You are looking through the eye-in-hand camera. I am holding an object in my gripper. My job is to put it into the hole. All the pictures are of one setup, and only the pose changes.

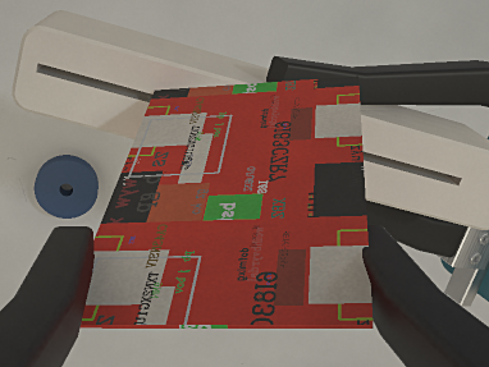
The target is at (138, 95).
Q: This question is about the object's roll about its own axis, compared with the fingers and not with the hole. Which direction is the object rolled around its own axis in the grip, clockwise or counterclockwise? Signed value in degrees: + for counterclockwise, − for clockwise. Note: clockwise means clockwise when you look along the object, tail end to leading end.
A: 10

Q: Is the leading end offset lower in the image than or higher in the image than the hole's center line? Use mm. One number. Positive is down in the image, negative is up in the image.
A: -3.8

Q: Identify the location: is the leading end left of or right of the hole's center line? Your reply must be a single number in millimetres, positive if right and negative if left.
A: 30.7

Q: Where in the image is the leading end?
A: (253, 84)

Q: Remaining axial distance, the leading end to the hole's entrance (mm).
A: Hard to tell from nearly end-on: probably 0 to 13 mm. A side view would help.

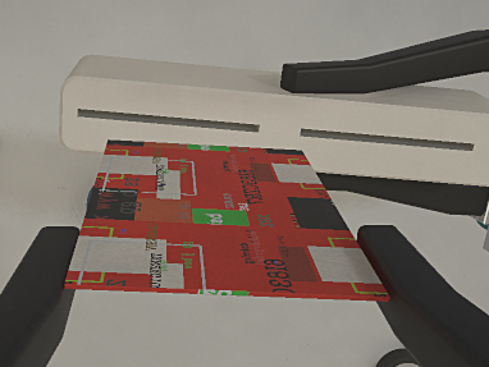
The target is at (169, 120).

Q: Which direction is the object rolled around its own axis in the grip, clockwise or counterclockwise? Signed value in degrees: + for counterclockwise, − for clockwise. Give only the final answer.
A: -3

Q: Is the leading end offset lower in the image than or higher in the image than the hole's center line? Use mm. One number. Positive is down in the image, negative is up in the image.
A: 1.9

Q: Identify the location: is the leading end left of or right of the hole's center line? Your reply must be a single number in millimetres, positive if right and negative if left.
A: 10.2

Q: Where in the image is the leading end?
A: (205, 146)

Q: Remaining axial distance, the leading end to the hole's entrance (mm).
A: Hard to tell from nearly end-on: probably 7 to 29 mm. A side view would help.
